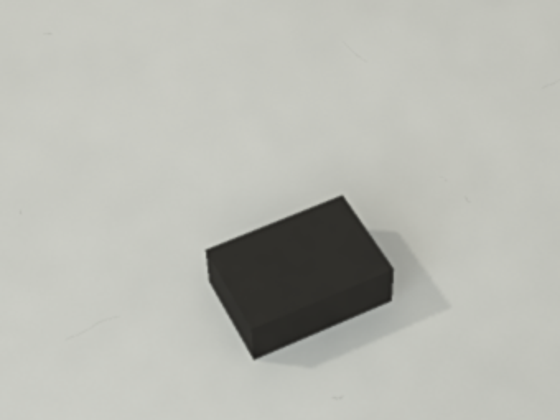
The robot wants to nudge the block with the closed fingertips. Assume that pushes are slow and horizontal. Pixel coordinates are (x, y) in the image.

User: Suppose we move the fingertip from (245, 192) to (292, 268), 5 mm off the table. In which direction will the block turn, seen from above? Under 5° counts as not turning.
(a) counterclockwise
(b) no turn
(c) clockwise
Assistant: b

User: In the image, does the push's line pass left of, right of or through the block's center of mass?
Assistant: Through it

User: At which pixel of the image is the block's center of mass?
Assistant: (299, 275)

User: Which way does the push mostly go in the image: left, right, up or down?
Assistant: down
